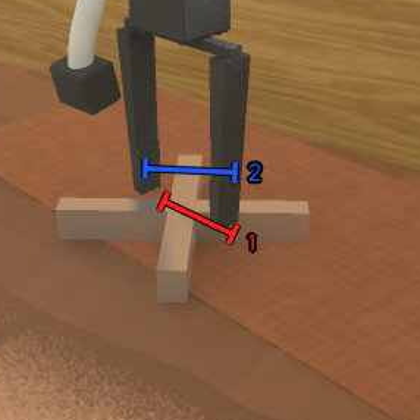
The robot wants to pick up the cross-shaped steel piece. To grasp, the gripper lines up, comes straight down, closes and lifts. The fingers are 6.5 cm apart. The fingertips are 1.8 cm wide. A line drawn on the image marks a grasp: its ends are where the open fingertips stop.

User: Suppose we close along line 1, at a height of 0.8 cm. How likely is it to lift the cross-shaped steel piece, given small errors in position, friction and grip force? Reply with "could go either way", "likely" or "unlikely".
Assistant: unlikely
